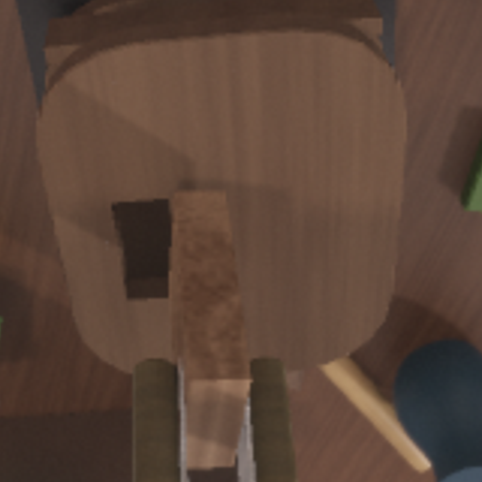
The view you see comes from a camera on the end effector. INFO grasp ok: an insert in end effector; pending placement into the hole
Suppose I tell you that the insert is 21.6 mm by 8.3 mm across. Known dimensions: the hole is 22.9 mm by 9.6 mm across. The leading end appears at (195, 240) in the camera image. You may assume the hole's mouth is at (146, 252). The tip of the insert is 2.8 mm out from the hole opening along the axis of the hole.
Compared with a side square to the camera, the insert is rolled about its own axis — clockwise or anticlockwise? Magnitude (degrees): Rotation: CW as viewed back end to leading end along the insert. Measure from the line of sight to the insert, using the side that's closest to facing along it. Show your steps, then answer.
Across its leading end, its midline runs from (171, 240) to (220, 240)
Square to the camera, that would run from (171, 243) to (220, 238)
So it's rolled about 8° clockwise
Answer: clockwise, 8°
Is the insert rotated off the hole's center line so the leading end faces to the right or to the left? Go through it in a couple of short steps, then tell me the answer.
Leading end at (195, 240)
30 mm back along its center line: (209, 381)
If it were straight, that would be at (201, 375)
The difference has a component of 7.5 px to the right
At about 6.85 px/mm, that's 7.5 / 6.85 = 1.1 mm
Its back end leans asin(1.1 / 30) = 2° that way, so its leading end points to the left
Answer: left
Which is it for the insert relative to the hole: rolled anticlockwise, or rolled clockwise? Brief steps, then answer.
Across its leading end, its midline runs from (171, 240) to (220, 240)
Matched to the hole, that would run from (171, 243) to (220, 238)
So it's rolled about 7° clockwise
Answer: clockwise
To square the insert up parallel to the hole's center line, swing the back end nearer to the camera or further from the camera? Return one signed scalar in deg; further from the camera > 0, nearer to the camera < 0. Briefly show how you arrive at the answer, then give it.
If it were straight, the insert would be seen about 41° from end-on
It's seen about 44° from end-on
Its back end leans 44 - 41 = 3° further from the camera, so its leading end points nearer to the camera
Answer: -3
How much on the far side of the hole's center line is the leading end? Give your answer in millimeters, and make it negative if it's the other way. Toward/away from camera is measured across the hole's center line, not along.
-4.8
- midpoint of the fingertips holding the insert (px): (208, 372)
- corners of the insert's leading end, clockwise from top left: (174, 192), (225, 191), (214, 284), (168, 285)
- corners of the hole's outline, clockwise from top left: (110, 203), (167, 198), (178, 296), (126, 300)
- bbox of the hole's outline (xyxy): [110, 198, 178, 300]
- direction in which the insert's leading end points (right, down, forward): [0.05, -0.66, 0.75]
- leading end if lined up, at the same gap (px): (146, 262)
